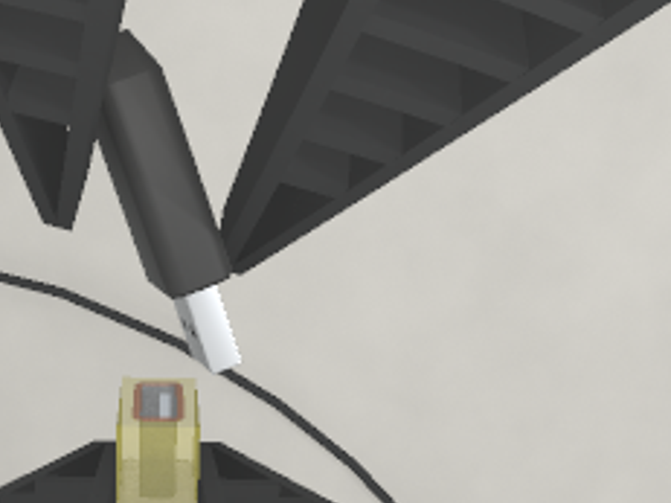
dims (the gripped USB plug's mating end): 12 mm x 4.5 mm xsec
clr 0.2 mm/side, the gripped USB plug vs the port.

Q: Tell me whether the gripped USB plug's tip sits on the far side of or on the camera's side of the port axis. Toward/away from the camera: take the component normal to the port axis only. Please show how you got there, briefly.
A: Tip at (216, 359), port at (158, 400)
Gap along the axis ≈ 5.5 mm
Pushed straight in, it lands at (214, 396)
Its miss has a component of 5.5 px away from the camera
Scale that way ≈ 2.64 px/mm
Offset = 5.5 / 2.64 = 2.1 mm
Answer: Far side
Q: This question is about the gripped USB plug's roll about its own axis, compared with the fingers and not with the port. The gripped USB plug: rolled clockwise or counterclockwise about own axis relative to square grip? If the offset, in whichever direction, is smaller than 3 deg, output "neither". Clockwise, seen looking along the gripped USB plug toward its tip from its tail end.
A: Counterclockwise
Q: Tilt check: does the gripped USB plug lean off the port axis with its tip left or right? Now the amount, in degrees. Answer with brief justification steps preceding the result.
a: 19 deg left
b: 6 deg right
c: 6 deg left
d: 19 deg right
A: Tip at (216, 359)
30 mm back along its center line: (145, 154)
If it were straight, that would be at (221, 142)
The difference has a component of 76.0 px left
At about 7.58 px/mm, that's 76.0 / 7.58 = 10.0 mm
Its tail end leans asin(10.0 / 30) = 19° that way, so its tip points right
Answer: d
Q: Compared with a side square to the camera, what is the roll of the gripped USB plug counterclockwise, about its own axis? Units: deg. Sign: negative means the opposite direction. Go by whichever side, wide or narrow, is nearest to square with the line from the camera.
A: 10
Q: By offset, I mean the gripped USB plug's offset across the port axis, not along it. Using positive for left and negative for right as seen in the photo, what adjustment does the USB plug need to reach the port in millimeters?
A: +7.9 mm
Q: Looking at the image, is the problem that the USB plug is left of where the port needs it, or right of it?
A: It's right of it.
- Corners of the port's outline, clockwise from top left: (141, 384), (176, 384), (177, 418), (139, 417)
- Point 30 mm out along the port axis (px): (160, 185)
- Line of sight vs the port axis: 68 deg
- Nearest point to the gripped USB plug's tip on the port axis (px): (159, 363)
